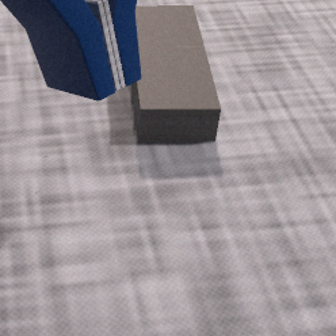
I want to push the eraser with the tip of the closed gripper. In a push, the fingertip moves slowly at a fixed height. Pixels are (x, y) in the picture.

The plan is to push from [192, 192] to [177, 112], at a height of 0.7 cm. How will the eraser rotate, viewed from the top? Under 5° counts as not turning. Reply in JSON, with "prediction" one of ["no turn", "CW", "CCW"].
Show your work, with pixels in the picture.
In the picture, it goes mostly up.
The center of mass is at [167, 68].
The push's line passes through the center of mass.
Pushing up, through the center of mass, slides it with almost no turn.
Answer: {"prediction": "no turn"}
